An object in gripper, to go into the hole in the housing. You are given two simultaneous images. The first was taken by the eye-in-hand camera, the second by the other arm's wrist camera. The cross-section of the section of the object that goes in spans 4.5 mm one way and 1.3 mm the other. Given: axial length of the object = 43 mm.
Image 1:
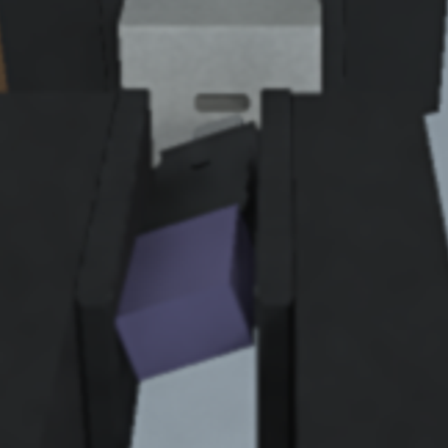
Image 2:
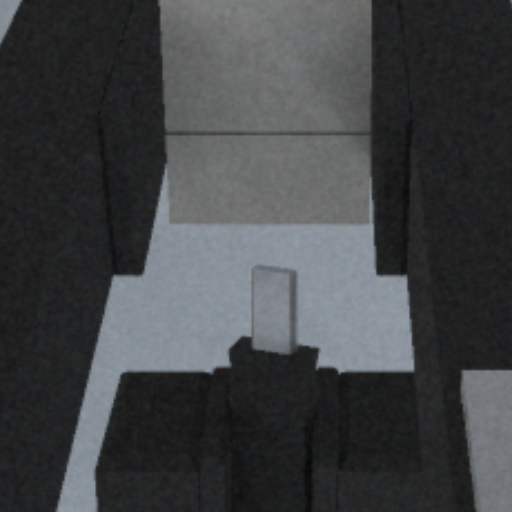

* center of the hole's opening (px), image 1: (221, 102)
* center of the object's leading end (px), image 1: (218, 126)
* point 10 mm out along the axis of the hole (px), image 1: (217, 154)
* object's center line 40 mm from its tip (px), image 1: (187, 313)
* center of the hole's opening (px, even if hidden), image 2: (273, 188)
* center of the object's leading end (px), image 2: (274, 269)
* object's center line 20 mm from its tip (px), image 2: (273, 463)
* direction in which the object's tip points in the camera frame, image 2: [0.01, -0.99, -0.13]
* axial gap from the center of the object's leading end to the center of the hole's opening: 8 mm
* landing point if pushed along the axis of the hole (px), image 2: (273, 196)
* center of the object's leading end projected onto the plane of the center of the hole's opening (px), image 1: (221, 87)
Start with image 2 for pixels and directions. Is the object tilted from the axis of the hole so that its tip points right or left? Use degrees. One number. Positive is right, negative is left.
1.1
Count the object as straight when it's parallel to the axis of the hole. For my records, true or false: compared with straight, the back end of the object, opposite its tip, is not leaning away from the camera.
True
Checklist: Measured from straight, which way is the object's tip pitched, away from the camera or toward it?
The tip is pitched 10.4° away from the camera.
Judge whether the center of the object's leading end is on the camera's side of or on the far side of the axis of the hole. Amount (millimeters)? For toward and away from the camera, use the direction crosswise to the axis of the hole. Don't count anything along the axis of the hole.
camera's side, 2 mm
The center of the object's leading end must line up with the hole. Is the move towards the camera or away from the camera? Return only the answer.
away
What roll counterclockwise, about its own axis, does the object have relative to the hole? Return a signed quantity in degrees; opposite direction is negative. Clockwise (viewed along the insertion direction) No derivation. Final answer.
19.1
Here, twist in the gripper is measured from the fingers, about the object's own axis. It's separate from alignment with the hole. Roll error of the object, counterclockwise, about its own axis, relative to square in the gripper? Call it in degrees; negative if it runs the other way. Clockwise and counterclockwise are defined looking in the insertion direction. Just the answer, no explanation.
19.0
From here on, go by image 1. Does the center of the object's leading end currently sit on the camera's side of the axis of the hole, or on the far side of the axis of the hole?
camera's side
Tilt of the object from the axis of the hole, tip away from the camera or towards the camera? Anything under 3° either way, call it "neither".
away
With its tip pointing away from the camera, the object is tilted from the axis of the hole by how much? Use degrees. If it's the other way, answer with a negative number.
10.4
